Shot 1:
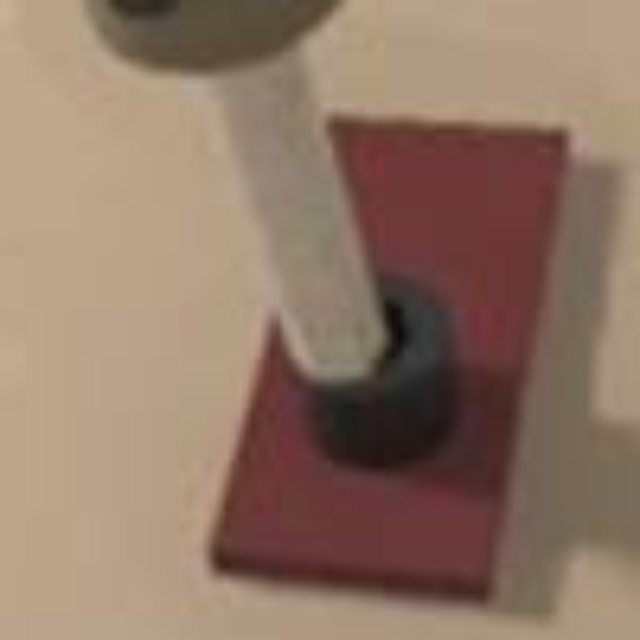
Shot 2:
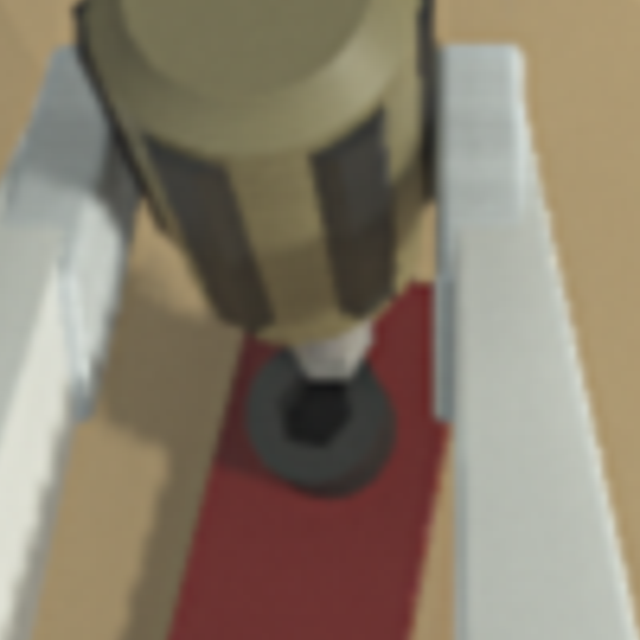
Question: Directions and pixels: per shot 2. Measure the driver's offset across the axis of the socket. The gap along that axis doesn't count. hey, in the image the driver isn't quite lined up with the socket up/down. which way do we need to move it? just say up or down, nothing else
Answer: down

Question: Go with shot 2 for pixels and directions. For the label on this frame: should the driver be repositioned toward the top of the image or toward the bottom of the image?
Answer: Bottom

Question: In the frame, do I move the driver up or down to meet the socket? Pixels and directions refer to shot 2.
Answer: down

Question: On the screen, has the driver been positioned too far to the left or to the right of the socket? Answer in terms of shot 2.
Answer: It has been positioned too far to the right.

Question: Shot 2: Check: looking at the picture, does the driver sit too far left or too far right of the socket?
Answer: Too far right

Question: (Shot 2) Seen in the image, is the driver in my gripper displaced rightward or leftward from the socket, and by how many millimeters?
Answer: Rightward, 2.6 mm

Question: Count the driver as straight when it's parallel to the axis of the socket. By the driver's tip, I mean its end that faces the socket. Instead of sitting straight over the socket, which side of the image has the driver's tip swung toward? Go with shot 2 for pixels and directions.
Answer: Left

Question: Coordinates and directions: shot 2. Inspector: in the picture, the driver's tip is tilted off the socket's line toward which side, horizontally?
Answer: Left

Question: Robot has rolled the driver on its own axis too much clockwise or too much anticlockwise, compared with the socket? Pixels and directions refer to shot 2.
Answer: anticlockwise

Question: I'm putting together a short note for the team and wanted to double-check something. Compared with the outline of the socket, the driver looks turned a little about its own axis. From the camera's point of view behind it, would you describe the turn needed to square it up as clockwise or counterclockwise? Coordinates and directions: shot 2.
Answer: Clockwise
